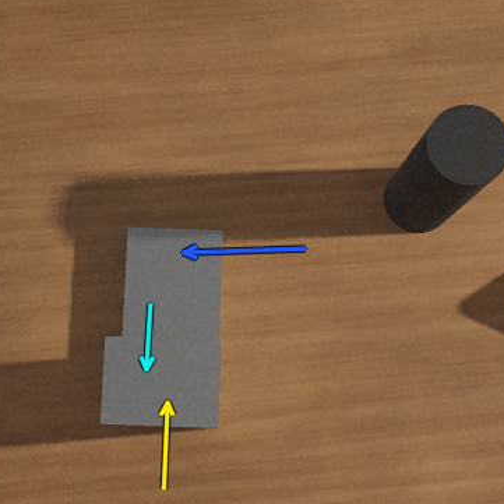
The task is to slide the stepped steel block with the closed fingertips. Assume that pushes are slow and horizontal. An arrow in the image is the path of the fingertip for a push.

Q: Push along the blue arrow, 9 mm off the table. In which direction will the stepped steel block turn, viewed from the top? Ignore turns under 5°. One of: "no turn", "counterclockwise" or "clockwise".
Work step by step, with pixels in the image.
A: The push goes from (304, 248) to (184, 252).
In the image, it goes mostly left.
The center of mass is at (167, 362). Projected to the push's height, it's at (169, 366).
The push's line passes above the center of mass.
Pushing left, above the center of mass, turns it counterclockwise.
Answer: counterclockwise
